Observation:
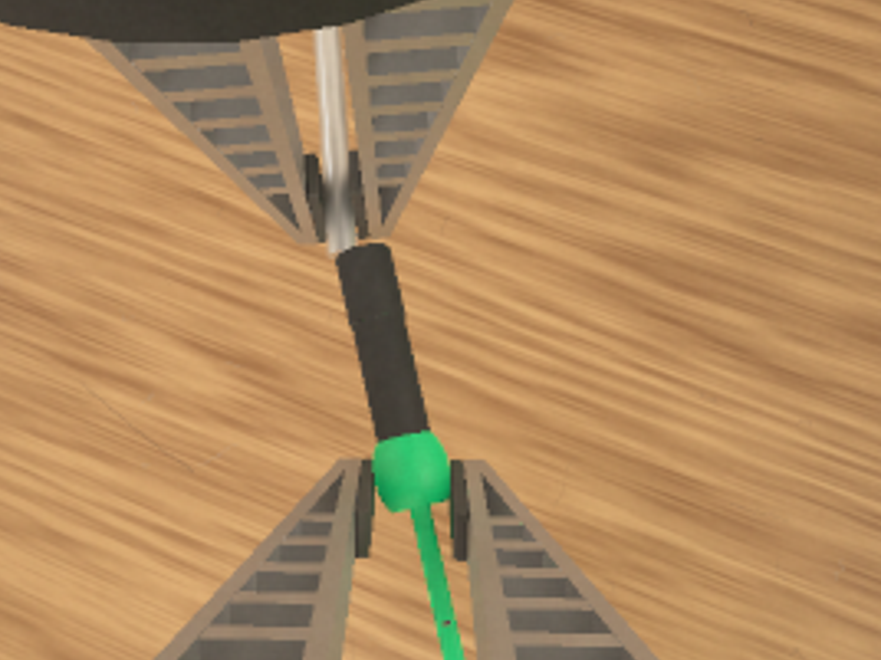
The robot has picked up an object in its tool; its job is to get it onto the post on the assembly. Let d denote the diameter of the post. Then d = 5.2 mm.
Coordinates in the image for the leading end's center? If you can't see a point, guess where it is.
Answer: (362, 253)
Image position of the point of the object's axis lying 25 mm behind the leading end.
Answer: (394, 396)
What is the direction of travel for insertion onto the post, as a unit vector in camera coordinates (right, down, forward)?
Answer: [-0.07, -0.98, 0.18]
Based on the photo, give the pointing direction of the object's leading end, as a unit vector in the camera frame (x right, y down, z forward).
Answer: [-0.22, -0.96, 0.18]
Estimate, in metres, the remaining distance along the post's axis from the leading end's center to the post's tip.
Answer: 0.002 m
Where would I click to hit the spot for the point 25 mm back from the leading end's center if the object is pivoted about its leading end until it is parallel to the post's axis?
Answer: (373, 399)
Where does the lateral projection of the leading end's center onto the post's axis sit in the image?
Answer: (343, 266)
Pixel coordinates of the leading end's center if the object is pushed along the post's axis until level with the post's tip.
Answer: (361, 241)
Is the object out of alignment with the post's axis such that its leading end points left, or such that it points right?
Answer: Left
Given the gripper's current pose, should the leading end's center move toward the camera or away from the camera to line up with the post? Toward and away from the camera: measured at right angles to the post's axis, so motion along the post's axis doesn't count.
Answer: Away
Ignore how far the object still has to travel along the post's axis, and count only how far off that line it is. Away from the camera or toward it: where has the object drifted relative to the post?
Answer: Toward it
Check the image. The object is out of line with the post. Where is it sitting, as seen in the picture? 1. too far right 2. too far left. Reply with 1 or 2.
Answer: 1
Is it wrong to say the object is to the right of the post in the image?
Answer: No
